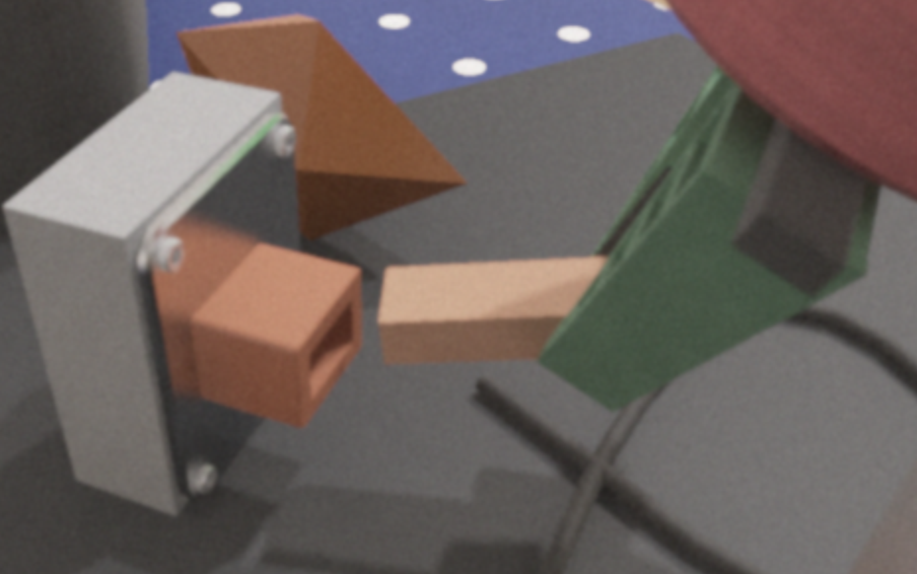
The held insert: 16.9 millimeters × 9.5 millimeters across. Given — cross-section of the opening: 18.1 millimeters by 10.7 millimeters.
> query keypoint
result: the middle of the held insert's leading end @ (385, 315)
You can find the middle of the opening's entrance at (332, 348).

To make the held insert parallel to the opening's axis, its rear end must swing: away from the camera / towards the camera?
Towards
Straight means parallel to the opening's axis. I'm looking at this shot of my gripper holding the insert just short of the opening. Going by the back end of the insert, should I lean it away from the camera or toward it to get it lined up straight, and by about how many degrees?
Toward the camera, 10°
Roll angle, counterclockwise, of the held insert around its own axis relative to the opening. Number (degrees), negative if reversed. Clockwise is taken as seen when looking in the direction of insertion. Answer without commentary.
0
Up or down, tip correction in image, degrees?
Up 17°
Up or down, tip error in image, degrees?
Down 17°
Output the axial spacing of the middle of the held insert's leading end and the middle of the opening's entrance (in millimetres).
8.3
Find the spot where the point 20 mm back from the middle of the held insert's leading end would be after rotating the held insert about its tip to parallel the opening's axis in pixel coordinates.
(489, 343)
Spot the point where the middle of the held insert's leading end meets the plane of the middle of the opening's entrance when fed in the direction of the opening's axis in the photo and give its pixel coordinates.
(344, 304)
